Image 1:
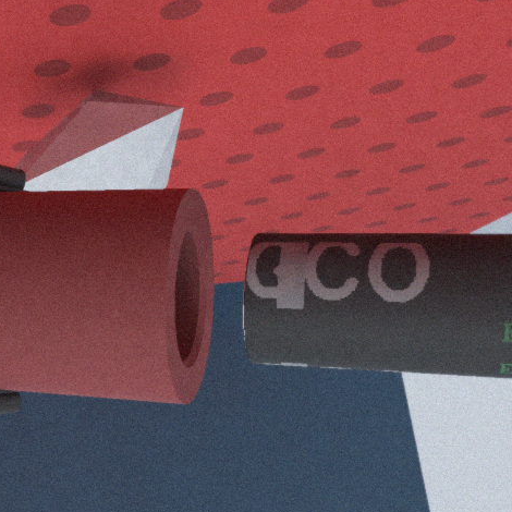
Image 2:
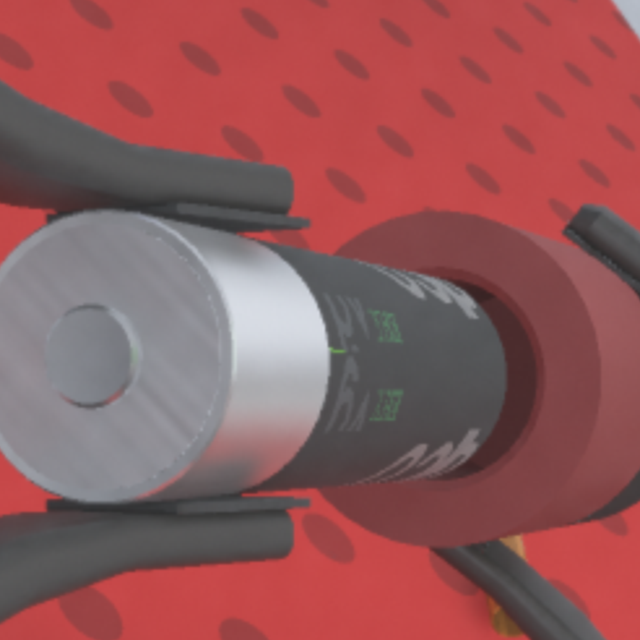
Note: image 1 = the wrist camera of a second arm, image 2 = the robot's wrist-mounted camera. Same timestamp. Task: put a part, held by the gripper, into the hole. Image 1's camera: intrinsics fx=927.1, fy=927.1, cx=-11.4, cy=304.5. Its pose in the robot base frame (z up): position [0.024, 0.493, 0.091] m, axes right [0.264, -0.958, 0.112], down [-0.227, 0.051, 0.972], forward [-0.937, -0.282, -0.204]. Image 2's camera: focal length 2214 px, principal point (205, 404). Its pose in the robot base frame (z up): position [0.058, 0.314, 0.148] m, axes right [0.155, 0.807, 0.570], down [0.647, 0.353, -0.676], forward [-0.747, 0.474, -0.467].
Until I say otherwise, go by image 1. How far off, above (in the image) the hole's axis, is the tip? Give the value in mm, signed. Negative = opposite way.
0
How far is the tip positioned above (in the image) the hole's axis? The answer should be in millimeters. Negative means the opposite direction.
0
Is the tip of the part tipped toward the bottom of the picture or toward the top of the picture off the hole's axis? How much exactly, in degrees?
0.0°
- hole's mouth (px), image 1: (192, 296)
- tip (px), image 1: (253, 298)
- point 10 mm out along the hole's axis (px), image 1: (263, 298)
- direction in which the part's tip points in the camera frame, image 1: [-0.91, -0.03, 0.42]
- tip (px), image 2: (407, 377)
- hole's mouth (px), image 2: (435, 379)
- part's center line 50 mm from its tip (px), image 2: (190, 362)
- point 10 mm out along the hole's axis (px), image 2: (402, 377)
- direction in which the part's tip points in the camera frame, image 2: [0.38, 0.01, 0.93]
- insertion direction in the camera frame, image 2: [0.38, 0.01, 0.93]
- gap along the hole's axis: 9 mm
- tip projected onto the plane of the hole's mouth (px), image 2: (435, 379)
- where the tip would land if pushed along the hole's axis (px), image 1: (192, 296)
